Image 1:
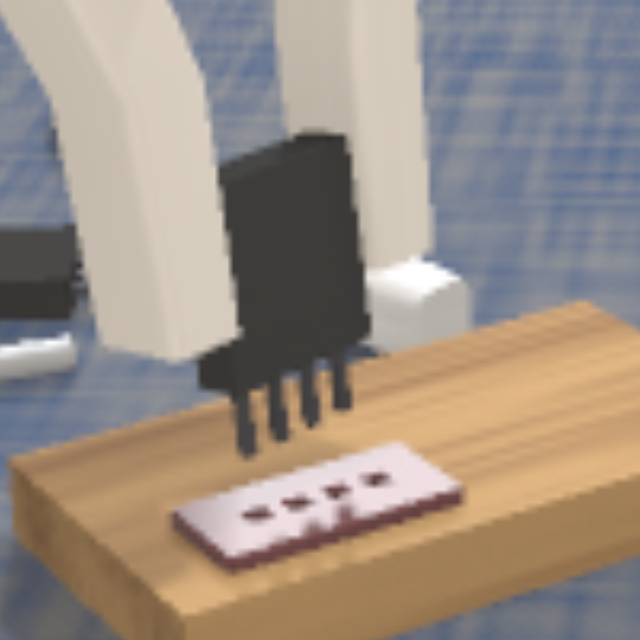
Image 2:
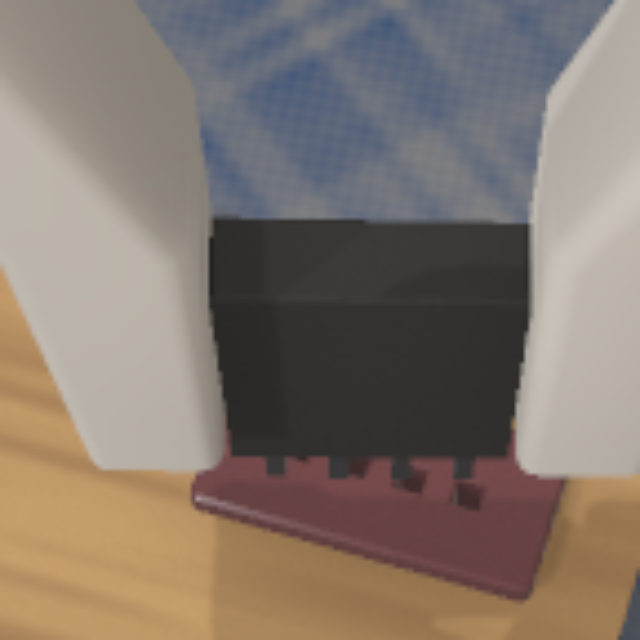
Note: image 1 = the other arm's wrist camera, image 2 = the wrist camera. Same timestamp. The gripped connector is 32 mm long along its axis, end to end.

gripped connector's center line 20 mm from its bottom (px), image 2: (370, 350)
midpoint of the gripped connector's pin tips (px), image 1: (297, 432)
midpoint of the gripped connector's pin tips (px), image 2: (370, 469)

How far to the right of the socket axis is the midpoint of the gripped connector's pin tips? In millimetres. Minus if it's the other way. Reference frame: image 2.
-1.1

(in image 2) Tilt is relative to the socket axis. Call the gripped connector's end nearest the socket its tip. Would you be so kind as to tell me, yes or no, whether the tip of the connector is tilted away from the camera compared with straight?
Yes

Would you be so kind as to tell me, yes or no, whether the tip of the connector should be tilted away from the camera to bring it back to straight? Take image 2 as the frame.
No

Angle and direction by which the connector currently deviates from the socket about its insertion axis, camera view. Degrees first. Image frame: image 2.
17° counterclockwise
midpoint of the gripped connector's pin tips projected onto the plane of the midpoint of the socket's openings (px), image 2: (369, 509)
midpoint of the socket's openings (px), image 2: (383, 469)

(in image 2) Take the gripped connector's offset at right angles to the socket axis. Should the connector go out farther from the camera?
Yes

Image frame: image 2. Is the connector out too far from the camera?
No
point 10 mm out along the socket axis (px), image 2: (384, 404)
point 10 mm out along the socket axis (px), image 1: (313, 416)
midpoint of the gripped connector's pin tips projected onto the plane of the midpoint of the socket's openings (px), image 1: (300, 484)
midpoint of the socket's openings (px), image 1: (317, 497)
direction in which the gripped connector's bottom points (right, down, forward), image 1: [0.11, 0.95, 0.29]

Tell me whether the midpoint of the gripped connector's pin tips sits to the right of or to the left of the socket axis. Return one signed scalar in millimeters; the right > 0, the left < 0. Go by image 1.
-1.9

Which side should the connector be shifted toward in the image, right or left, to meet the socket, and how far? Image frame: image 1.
Right, 1.9 mm
